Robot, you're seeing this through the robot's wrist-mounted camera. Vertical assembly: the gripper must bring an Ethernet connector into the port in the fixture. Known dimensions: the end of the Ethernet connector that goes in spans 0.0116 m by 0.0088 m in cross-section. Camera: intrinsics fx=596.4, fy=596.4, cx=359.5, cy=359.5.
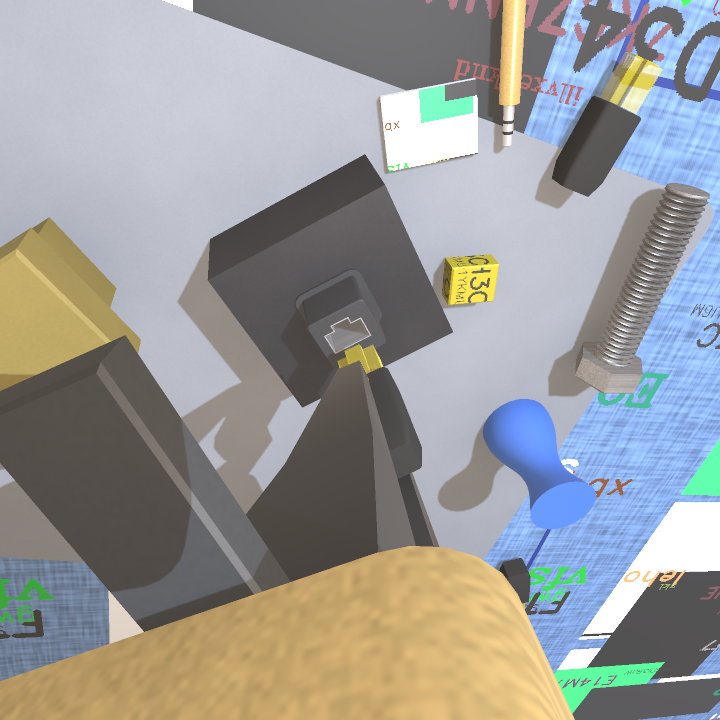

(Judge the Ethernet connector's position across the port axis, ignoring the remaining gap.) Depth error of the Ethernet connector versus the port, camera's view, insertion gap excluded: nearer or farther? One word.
farther

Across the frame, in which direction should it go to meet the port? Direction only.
left

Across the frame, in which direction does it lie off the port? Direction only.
right
